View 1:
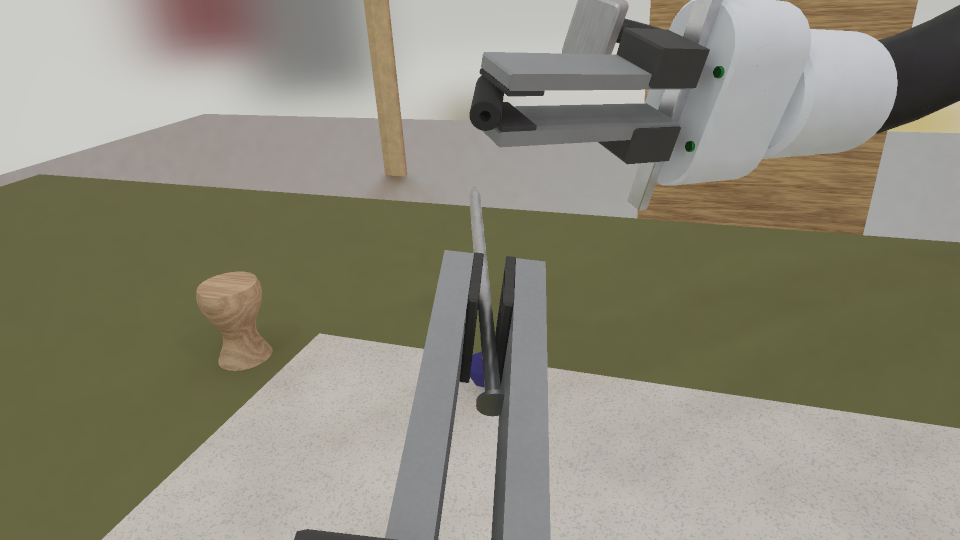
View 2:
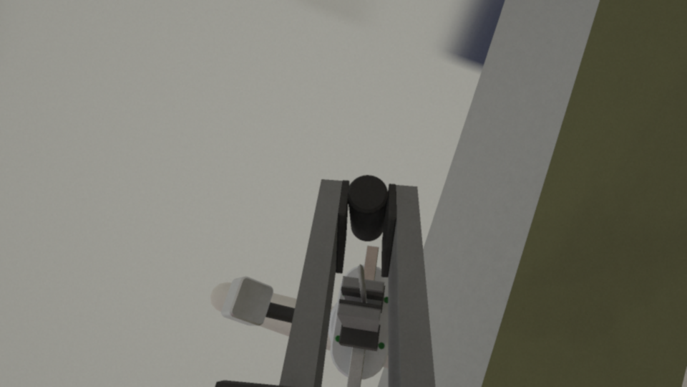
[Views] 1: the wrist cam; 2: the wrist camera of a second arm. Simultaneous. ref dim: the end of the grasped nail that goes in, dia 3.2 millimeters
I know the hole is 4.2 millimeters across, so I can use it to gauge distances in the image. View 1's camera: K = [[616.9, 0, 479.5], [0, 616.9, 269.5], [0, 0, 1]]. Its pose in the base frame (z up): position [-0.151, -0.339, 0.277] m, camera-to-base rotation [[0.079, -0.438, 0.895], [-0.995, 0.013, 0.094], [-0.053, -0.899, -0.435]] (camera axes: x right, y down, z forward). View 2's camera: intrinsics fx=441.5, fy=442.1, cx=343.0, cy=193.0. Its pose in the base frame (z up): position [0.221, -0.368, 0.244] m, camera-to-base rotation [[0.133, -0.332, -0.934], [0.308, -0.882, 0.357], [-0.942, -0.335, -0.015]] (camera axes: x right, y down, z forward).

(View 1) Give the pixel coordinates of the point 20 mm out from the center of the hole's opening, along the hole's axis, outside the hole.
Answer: [481, 140]
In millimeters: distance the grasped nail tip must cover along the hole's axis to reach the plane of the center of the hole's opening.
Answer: 57.8 mm
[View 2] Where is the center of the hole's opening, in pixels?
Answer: [367, 225]
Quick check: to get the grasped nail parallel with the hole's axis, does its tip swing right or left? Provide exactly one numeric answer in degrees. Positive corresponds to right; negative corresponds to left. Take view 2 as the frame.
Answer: 1
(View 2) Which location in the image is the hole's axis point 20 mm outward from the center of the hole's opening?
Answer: [367, 242]
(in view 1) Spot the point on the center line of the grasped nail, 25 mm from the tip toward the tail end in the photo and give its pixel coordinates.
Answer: [478, 239]
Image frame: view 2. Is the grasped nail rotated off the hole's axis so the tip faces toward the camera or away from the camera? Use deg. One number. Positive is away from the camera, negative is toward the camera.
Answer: 8
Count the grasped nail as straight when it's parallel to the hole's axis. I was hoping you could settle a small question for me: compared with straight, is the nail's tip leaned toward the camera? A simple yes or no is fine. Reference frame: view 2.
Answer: No
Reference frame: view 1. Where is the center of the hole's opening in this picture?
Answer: [485, 116]
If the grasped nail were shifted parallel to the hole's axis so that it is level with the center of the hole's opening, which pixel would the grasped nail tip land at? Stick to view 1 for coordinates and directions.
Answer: [486, 107]
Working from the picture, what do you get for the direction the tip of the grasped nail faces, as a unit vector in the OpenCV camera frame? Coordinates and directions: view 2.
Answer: [-0.07, -0.51, -0.86]
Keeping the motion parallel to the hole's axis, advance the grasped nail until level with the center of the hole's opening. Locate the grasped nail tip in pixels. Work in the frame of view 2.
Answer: [357, 225]
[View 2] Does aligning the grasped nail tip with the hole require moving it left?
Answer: no
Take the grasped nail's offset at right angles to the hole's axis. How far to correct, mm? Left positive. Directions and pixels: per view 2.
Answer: -3.3 mm
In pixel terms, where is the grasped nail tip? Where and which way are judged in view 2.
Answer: [360, 264]
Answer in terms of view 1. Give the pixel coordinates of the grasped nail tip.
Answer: [473, 186]
